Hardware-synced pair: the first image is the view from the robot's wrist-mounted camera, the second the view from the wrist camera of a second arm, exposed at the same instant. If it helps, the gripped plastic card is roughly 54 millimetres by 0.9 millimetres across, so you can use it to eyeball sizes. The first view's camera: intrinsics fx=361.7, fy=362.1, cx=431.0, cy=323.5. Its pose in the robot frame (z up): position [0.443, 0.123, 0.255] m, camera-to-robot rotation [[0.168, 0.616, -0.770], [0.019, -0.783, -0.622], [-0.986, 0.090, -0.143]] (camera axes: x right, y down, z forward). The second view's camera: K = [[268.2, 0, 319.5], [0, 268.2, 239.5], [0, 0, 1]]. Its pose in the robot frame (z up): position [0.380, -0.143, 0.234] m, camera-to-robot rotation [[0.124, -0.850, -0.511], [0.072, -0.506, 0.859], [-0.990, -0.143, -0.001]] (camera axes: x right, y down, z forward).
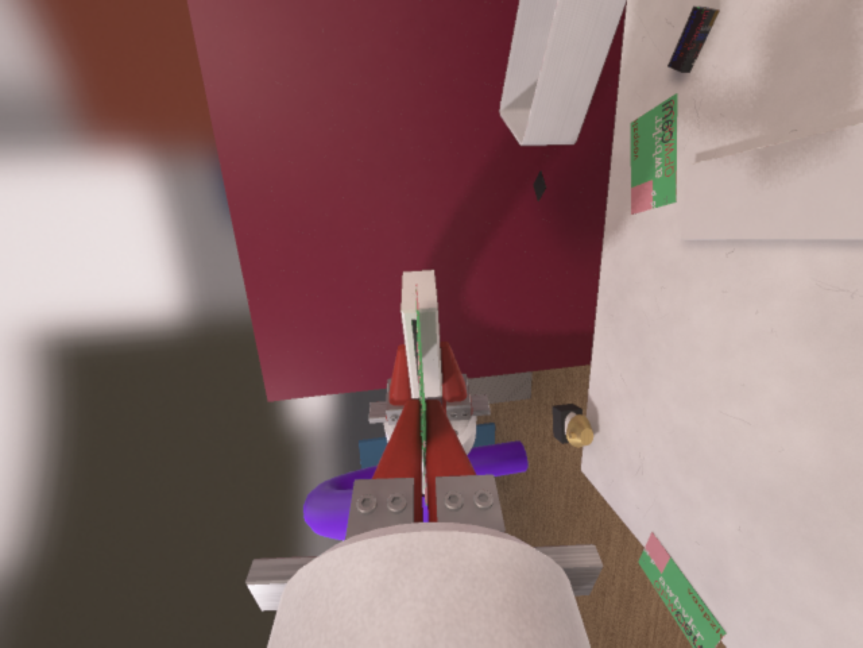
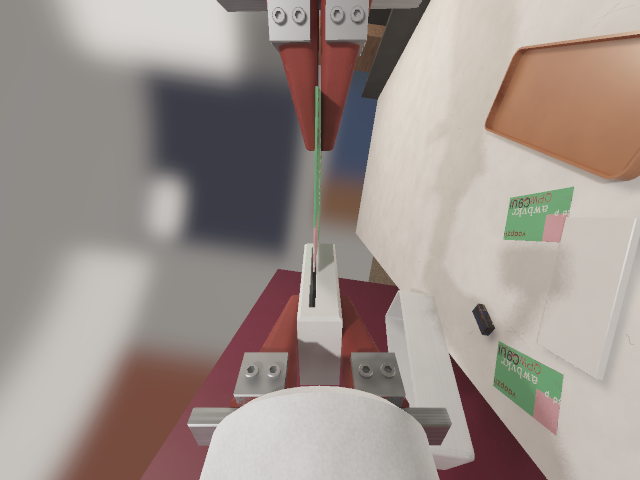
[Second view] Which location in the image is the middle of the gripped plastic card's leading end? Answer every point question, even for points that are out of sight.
(316, 248)

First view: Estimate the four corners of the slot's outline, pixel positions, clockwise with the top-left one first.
(411, 319), (416, 319), (423, 391), (419, 391)

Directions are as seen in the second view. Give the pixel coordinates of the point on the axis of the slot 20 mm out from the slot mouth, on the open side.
(313, 239)

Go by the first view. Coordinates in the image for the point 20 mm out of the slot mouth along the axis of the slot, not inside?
(418, 382)

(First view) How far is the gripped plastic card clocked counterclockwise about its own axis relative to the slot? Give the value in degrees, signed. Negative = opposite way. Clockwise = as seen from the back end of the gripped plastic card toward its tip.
-3

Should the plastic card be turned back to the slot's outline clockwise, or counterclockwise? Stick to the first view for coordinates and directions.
counterclockwise

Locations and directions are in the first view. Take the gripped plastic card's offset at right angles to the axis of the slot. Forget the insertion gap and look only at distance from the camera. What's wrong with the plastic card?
Too close to the camera.

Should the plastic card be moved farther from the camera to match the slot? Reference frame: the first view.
Yes

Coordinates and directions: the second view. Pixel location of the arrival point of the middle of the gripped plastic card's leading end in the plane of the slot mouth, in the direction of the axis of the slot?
(316, 250)

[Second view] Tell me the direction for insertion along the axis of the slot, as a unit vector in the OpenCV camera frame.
[0.00, 0.89, 0.46]

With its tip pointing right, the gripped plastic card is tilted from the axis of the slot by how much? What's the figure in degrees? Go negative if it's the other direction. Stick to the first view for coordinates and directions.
-1

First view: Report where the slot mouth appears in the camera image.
(418, 358)

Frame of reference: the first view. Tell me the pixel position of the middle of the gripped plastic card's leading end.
(417, 327)

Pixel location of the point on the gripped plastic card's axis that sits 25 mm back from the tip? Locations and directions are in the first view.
(419, 355)

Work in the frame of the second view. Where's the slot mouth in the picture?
(313, 271)

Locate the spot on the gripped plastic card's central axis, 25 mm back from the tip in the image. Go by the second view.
(317, 210)

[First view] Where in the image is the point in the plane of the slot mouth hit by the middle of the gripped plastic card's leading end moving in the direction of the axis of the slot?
(417, 326)

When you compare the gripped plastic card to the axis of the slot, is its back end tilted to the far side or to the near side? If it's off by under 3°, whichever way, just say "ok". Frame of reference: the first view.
ok

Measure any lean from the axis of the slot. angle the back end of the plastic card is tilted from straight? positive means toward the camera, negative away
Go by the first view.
+2°

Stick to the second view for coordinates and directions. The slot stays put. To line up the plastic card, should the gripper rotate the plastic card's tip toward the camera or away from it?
Rotate the tip 2° away from the camera.

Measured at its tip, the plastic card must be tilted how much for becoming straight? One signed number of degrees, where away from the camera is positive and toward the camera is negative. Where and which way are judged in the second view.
+2°

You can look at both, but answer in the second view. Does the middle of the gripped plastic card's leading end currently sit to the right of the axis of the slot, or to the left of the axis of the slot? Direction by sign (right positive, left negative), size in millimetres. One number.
2.0

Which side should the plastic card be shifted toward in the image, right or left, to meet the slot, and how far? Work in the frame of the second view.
Left, 2.0 mm
